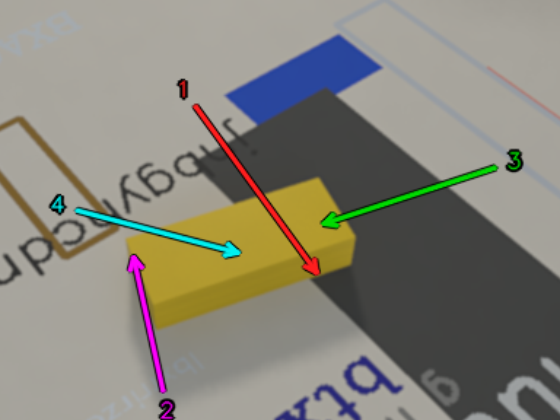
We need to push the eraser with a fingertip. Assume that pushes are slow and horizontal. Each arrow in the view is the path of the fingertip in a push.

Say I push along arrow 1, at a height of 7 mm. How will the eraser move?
It slides, and turns clockwise by about 55° (seen from above).
